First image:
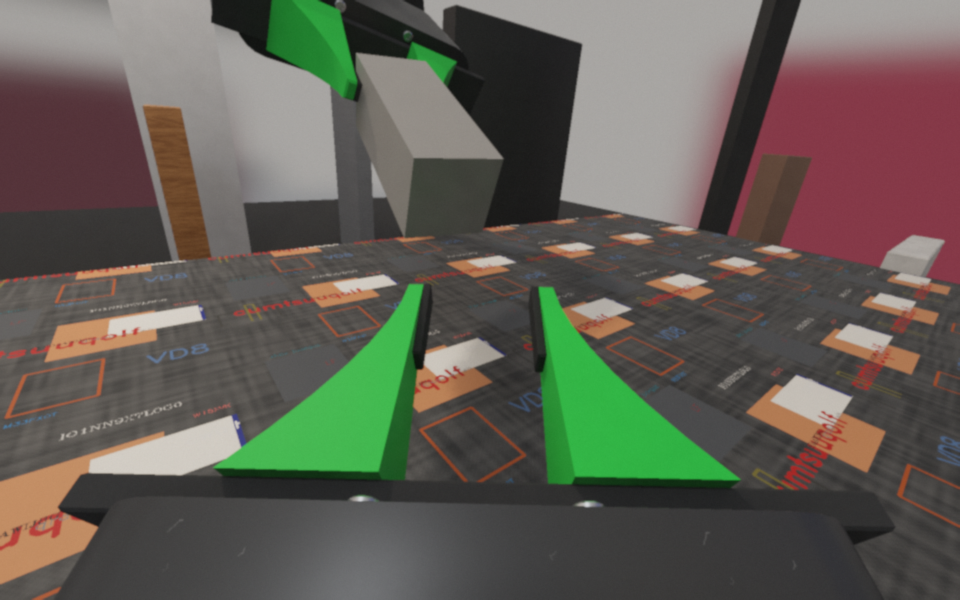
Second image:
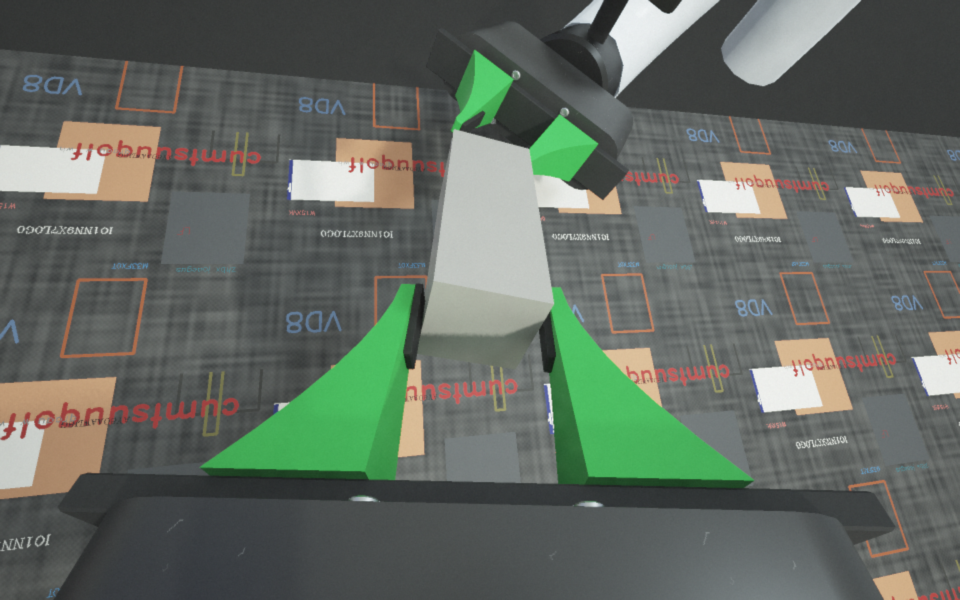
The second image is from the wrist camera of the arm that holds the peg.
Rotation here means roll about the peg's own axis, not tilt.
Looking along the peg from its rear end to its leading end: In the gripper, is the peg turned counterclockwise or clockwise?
clockwise
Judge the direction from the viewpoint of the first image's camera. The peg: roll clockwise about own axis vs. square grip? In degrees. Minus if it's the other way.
-14
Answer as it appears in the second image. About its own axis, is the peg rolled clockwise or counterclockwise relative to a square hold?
clockwise
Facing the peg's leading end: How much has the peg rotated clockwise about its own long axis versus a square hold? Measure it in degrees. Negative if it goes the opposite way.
-14
